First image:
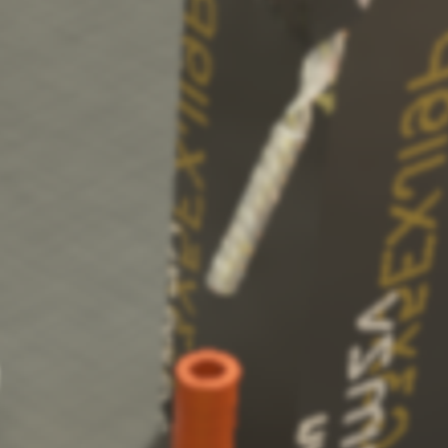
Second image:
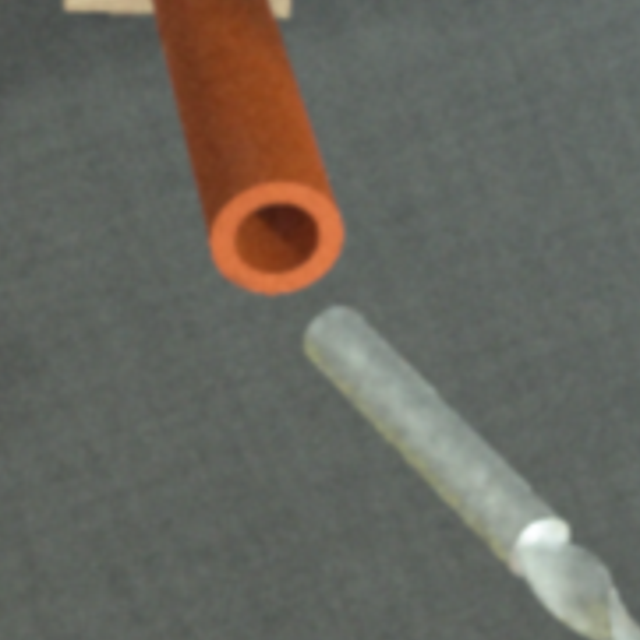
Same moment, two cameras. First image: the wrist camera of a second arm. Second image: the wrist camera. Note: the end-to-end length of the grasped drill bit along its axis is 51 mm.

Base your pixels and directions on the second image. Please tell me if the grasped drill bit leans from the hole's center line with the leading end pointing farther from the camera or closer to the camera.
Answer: Closer

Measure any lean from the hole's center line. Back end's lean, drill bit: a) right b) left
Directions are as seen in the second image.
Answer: a

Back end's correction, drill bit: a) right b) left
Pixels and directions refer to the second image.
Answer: b

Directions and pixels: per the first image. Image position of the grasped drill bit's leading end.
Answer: (219, 287)

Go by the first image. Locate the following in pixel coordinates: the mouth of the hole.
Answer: (207, 369)

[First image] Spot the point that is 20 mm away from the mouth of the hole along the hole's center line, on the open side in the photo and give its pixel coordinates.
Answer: (217, 239)

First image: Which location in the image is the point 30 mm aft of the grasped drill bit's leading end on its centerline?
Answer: (316, 75)

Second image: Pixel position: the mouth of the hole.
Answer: (277, 238)

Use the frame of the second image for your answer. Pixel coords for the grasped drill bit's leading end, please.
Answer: (328, 330)

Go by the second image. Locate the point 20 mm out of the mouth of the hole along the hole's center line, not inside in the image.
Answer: (329, 422)

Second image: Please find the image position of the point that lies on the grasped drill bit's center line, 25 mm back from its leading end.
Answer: (564, 574)

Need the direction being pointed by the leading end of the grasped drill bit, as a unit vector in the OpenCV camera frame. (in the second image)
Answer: [-0.61, -0.54, 0.59]

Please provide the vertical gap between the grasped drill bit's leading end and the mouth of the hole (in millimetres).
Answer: 12.0 mm

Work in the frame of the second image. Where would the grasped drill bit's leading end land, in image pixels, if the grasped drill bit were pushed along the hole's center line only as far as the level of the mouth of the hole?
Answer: (297, 225)

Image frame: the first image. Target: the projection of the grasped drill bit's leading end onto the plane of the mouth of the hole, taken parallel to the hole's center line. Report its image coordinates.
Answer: (213, 364)
